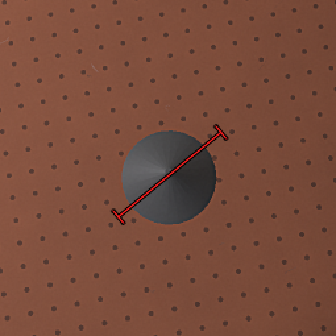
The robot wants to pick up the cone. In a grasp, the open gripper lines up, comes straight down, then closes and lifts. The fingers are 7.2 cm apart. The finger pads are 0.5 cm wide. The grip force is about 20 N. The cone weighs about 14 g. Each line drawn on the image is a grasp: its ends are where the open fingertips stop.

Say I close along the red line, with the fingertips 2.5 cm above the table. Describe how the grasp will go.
The fingers miss it, and close on air.
